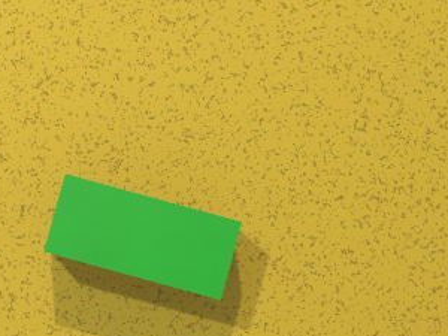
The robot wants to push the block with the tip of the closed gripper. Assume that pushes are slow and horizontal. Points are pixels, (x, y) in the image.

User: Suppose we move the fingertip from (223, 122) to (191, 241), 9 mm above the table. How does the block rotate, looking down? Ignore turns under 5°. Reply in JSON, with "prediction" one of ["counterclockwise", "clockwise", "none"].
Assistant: {"prediction": "clockwise"}
